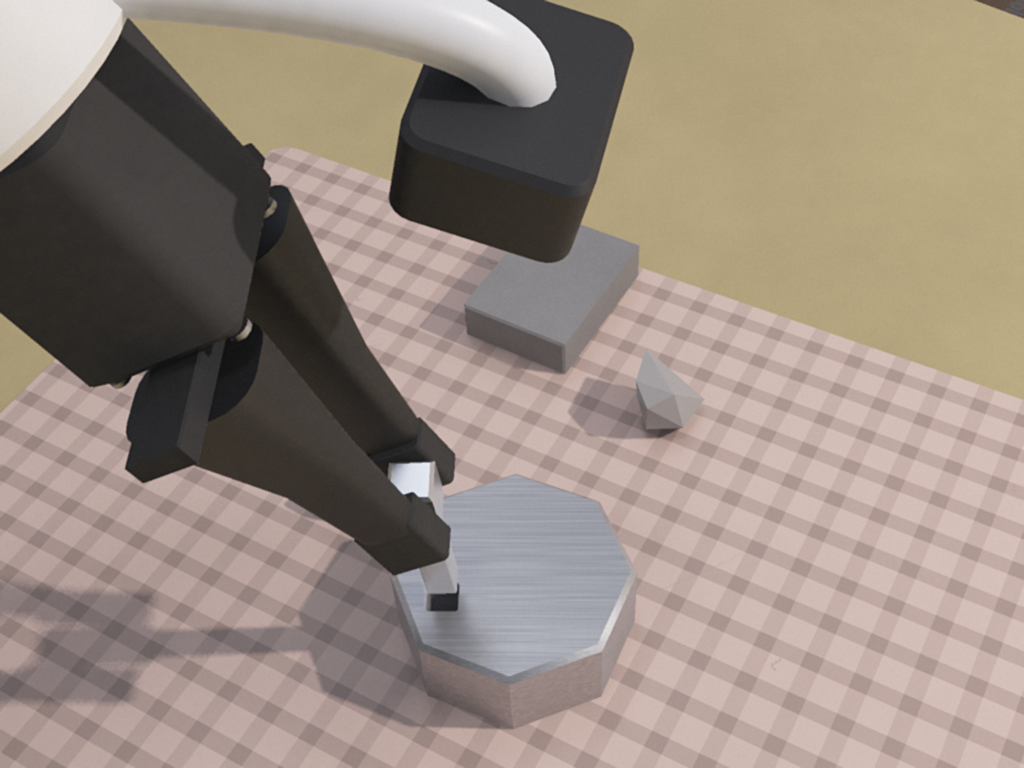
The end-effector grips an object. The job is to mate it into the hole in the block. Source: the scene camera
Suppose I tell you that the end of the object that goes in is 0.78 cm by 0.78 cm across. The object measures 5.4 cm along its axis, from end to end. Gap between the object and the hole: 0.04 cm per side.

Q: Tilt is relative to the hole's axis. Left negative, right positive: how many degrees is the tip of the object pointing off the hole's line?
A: 4.4°

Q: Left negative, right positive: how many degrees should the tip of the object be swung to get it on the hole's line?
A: -4.4°

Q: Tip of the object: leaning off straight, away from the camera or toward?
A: Away

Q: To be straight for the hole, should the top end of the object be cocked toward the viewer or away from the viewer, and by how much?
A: Away from the viewer, 6.0°

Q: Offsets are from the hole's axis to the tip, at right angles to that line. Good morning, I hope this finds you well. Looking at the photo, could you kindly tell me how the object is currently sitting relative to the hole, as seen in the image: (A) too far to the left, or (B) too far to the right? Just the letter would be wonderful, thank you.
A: B
